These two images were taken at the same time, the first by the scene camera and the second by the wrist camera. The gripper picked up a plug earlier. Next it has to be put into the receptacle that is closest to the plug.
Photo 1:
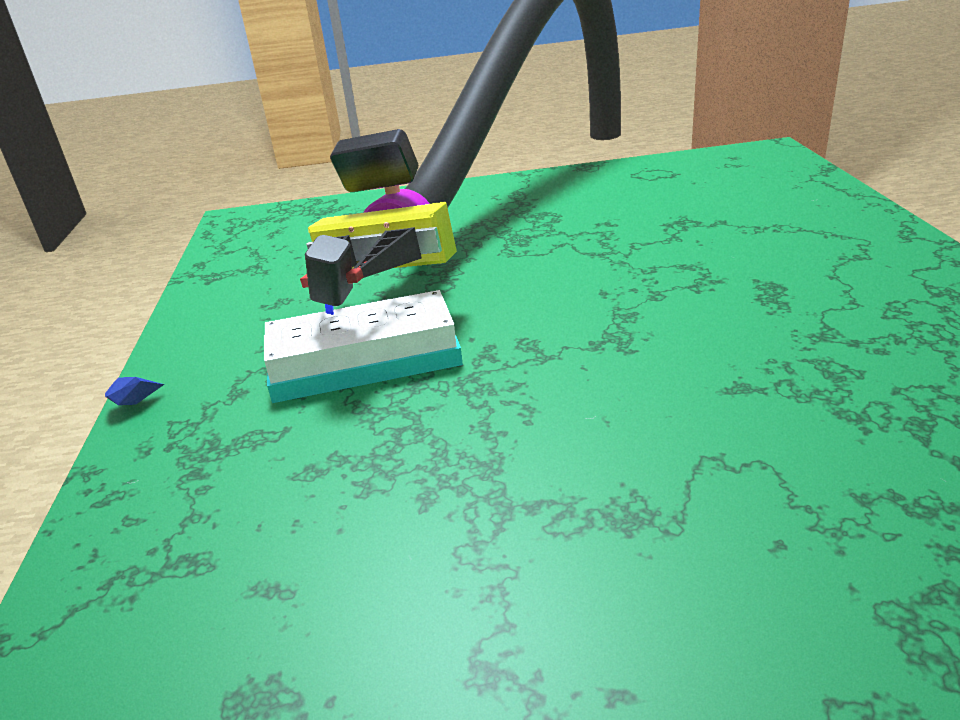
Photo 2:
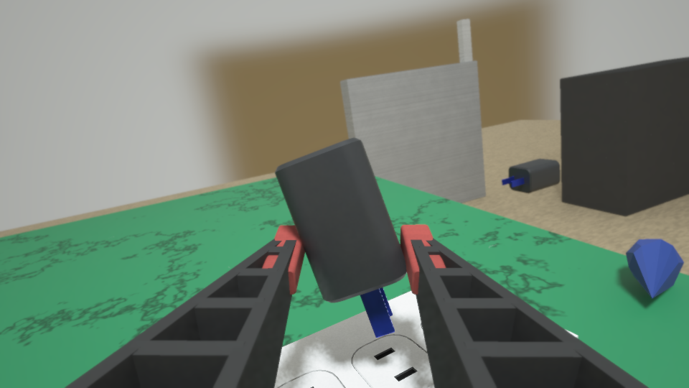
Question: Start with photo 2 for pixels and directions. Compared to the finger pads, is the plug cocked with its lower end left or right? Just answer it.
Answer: right
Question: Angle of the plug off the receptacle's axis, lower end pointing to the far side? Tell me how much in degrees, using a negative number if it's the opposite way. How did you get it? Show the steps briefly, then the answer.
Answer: If it were straight, the plug would be seen about 56° from end-on
It's seen about 67° from end-on
Its top leans 67 - 56 = 11° to the far side, so its lower end points to the near side
So: -11
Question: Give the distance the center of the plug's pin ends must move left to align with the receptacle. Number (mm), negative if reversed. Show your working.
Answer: Lower end at x=385, y=325, receptacle at x=394, y=363
Gap along the axis ≈ 15.0 mm
Pushed straight in, it lands at x=390, y=364
Its miss has a component of 4.1 px left
Scale that way ≈ 2.94 px/mm
Offset = 4.1 / 2.94 = 1.4 mm
So: -1.4
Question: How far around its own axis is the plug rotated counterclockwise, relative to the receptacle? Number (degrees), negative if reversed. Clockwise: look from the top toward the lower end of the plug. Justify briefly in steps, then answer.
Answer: Across its lower end, its midline runs from x=376, y=328 to x=394, y=322
Matched to the receptacle, that would run from x=377, y=330 to x=392, y=321
So it's rolled about 29° clockwise
So: -29
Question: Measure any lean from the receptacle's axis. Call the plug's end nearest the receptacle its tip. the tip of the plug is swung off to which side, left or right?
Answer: right
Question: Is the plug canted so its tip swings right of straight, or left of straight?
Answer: Right
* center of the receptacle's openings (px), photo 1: x=335, y=325
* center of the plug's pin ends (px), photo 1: x=333, y=309
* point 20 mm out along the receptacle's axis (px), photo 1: x=330, y=303
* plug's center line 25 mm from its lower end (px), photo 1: x=330, y=284
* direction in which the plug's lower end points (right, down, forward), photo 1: [-0.06, 0.70, 0.71]
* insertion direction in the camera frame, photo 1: [0.09, 0.84, 0.54]
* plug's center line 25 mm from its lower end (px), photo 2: x=358, y=255
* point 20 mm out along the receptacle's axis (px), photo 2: x=387, y=311
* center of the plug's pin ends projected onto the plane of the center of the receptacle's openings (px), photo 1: x=336, y=325
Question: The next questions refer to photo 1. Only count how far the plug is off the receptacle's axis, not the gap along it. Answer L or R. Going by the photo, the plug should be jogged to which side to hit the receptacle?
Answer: L
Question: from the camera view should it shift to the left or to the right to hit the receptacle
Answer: to the left
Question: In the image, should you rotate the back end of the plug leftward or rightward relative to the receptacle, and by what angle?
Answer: Leftward, 5°
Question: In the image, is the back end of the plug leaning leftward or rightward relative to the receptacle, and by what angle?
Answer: Rightward, 5°
